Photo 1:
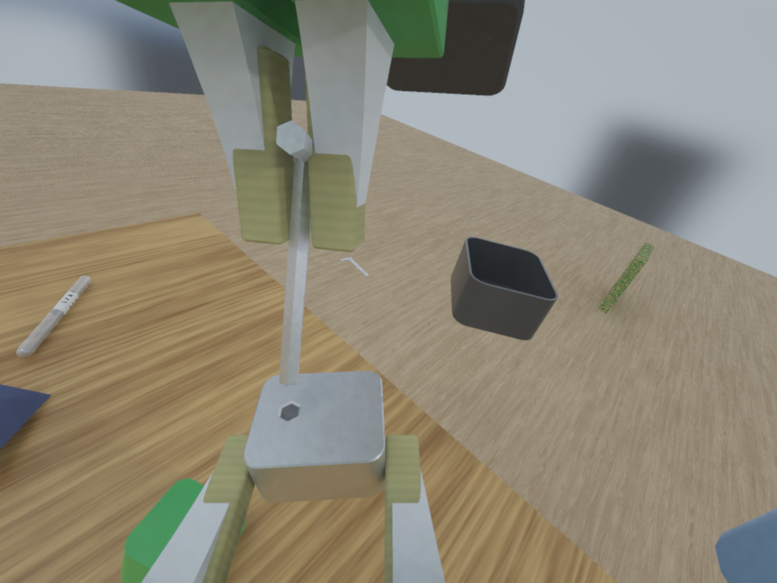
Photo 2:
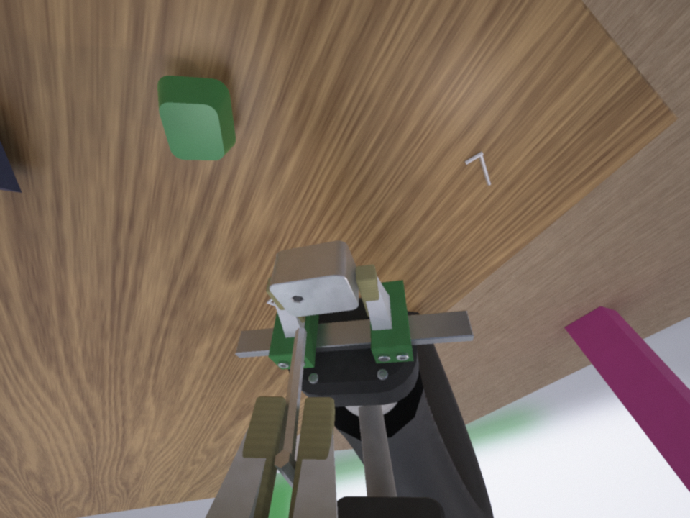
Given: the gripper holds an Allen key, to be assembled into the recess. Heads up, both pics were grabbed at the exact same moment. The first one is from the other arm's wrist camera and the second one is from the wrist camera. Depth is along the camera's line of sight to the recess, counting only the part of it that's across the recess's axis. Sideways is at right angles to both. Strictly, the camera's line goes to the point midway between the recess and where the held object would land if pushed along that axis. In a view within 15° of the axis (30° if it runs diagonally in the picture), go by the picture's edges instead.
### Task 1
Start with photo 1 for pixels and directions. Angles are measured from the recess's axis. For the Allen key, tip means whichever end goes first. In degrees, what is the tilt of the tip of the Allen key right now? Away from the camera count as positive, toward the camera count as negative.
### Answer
-15°
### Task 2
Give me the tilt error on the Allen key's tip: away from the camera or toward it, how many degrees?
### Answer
Toward the camera, 15°
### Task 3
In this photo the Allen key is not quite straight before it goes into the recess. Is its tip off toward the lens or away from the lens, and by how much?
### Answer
Toward the lens, 15°
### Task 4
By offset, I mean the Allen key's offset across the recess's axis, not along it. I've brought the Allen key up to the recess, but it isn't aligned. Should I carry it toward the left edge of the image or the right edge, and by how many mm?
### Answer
The left edge, 1.4 mm
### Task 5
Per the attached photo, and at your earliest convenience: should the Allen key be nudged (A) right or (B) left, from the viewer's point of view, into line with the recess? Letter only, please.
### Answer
B
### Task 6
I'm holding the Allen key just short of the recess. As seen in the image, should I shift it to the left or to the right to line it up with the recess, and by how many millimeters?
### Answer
To the left, 1.4 mm
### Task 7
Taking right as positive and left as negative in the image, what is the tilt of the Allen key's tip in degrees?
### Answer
-17°
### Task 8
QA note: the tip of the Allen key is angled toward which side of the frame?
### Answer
Left
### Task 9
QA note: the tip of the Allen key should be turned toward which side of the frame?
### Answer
Right
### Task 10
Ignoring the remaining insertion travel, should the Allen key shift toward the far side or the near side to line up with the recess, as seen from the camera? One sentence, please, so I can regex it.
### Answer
It should shift toward the far side.
